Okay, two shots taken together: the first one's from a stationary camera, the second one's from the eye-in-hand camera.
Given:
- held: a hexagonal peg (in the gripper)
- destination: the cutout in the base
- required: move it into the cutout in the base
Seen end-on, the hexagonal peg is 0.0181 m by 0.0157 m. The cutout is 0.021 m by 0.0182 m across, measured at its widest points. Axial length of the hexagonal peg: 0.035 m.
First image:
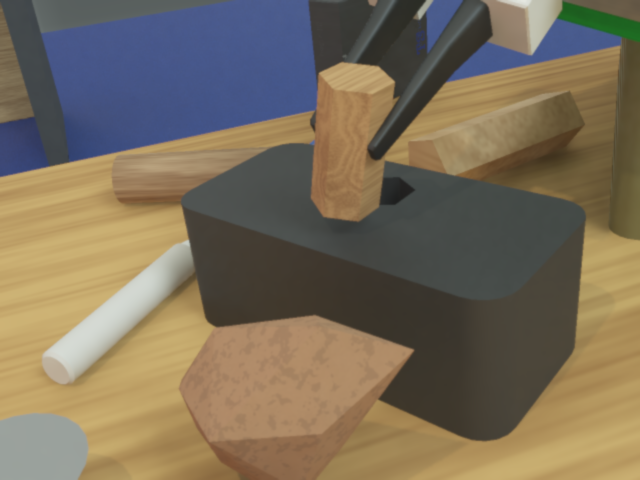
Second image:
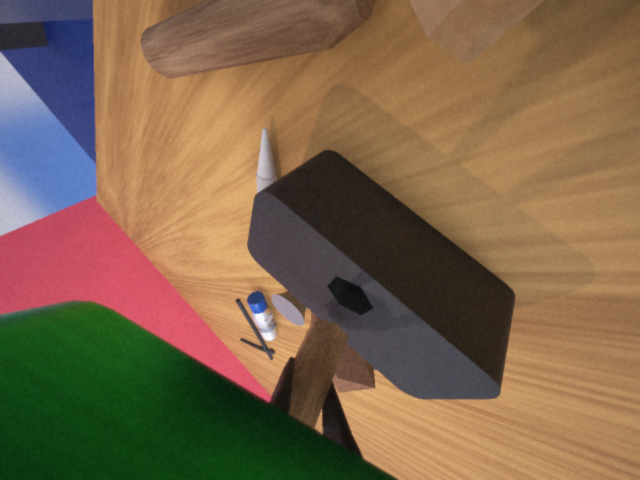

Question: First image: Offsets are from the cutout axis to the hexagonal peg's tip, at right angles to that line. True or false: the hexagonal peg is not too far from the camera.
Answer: True

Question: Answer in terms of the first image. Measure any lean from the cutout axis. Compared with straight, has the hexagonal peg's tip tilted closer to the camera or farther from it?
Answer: Farther from the camera.

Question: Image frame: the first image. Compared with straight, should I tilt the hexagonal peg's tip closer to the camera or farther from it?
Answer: Closer to the camera.

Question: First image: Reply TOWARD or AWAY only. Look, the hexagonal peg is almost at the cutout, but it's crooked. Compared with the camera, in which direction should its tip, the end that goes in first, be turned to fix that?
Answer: TOWARD

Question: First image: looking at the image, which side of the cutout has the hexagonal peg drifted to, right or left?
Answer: left

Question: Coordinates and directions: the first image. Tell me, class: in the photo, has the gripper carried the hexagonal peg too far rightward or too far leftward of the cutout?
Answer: It has carried it too far leftward.

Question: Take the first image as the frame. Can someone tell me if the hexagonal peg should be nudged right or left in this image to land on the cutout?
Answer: It should be nudged right.

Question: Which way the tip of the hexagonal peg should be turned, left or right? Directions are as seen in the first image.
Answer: It should be turned to the right.

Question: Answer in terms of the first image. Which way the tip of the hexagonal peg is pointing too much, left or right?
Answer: It points too much to the left.

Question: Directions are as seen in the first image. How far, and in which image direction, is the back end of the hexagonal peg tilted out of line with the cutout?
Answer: 9° to the right
